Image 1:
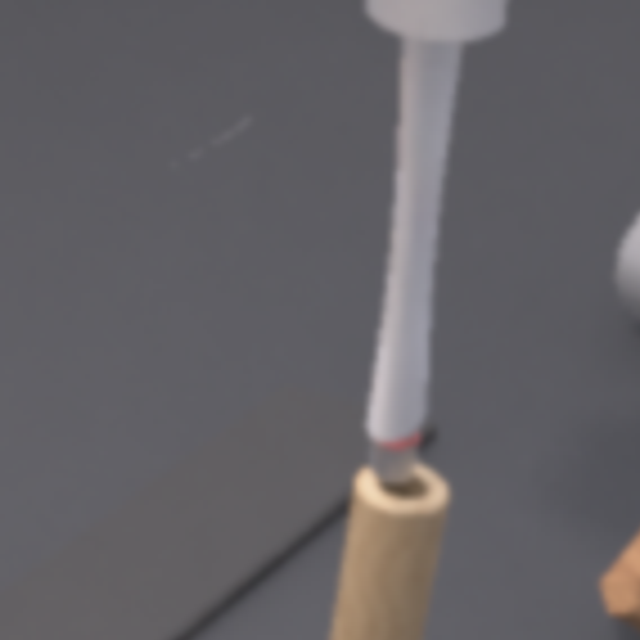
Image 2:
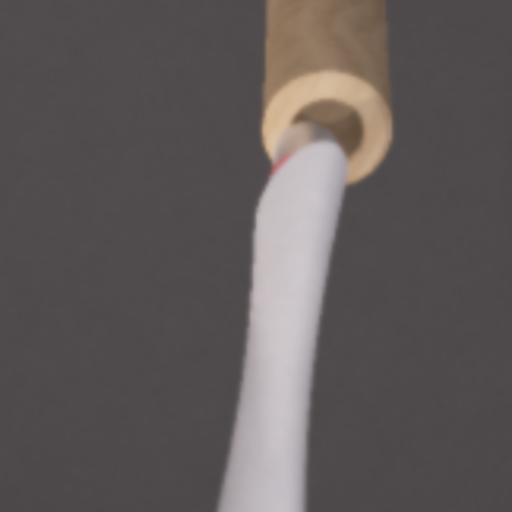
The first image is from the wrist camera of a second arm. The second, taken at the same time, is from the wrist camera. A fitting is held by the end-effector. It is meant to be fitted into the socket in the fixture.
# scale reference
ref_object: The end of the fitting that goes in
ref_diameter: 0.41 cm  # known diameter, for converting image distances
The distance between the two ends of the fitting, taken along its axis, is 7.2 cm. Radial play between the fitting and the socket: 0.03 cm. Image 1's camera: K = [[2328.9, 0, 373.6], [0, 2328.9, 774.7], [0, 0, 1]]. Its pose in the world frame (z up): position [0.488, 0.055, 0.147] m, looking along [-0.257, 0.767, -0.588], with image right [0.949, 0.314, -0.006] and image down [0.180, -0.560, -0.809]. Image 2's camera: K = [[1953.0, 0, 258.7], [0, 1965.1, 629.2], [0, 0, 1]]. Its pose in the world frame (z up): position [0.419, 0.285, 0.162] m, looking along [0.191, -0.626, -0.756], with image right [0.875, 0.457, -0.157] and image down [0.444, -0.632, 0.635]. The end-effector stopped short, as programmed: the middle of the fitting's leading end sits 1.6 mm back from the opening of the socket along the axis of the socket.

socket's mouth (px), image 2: [327, 134]
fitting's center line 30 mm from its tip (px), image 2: [266, 456]
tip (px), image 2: [307, 149]
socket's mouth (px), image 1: [403, 484]
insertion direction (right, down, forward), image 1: [-0.14, 0.77, 0.62]
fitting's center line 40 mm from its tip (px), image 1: [434, 31]
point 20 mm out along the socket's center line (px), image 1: [438, 280]
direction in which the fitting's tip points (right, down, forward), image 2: [0.09, -0.71, 0.70]
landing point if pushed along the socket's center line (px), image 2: [307, 136]
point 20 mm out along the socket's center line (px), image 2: [328, 316]
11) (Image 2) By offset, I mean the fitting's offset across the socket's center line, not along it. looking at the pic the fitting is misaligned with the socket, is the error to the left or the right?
to the left
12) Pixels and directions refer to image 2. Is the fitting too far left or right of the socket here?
left
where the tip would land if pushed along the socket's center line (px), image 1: [389, 485]
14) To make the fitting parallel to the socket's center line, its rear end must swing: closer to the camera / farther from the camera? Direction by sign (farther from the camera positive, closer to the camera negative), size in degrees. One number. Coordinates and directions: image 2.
-1
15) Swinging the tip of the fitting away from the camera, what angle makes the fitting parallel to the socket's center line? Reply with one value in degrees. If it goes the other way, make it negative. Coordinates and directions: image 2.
1
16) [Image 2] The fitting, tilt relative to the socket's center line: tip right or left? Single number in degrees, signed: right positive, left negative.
4
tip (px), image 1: [392, 470]
